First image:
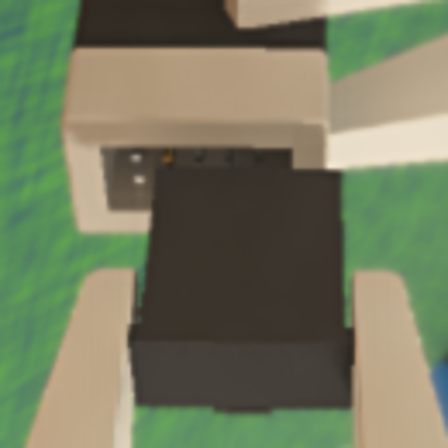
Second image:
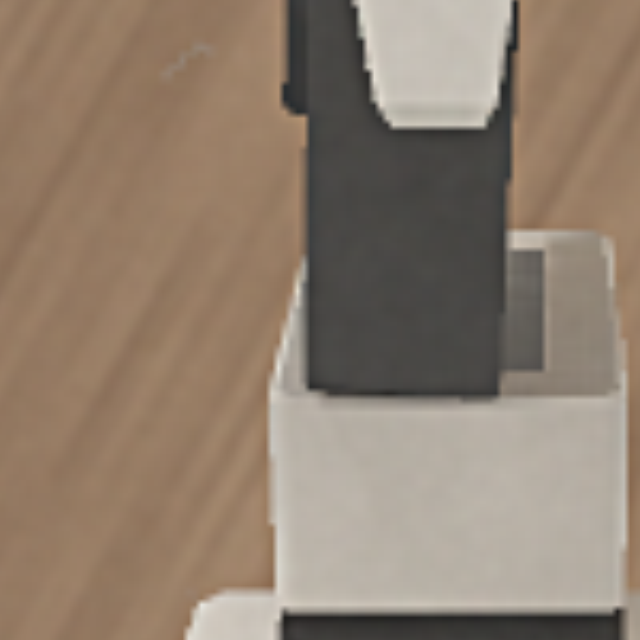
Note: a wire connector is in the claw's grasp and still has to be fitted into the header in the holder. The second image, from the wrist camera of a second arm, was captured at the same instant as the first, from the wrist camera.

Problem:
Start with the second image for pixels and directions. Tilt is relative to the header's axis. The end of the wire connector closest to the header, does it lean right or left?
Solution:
It leans left.

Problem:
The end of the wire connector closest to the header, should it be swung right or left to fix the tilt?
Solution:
It should be swung right.

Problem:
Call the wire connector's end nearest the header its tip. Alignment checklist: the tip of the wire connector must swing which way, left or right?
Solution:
right

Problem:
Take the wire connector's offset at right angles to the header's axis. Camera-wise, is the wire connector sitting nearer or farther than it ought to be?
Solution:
nearer

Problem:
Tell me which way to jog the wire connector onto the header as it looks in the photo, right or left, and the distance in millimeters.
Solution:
Right, 2.1 millimeters
